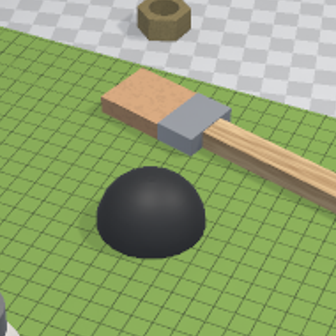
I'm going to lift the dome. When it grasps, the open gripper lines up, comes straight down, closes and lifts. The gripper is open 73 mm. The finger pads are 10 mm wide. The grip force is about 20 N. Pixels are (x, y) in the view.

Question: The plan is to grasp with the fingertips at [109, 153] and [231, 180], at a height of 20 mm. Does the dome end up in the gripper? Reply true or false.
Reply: false
